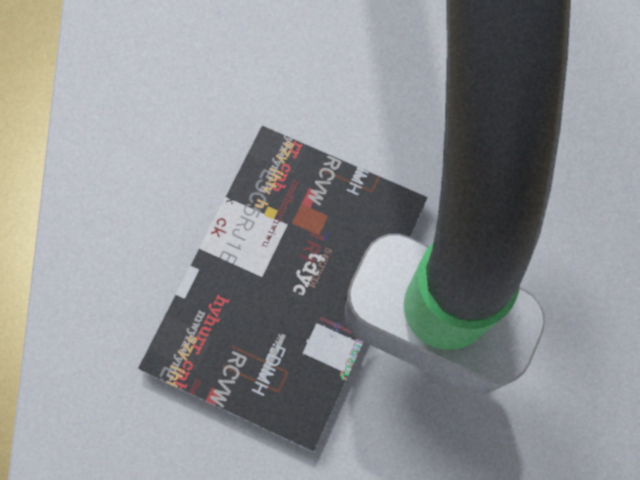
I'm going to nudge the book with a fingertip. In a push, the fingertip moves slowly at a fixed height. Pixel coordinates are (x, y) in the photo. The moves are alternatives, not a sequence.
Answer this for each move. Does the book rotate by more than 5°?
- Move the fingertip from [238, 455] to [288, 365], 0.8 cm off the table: Yes.
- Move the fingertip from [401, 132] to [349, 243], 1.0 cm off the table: Yes.
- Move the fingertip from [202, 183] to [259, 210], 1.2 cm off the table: Yes.
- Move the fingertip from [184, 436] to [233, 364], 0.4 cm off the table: No.
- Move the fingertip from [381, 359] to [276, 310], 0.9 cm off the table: Yes.
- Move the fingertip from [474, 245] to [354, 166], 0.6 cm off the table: Yes.
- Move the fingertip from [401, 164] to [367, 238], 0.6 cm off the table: Yes.
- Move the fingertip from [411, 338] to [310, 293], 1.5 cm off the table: No.
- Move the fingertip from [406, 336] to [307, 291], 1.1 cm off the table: No.
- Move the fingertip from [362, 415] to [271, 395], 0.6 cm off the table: Yes.
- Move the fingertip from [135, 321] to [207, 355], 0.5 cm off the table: Yes.
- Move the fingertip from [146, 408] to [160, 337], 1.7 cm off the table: Yes.
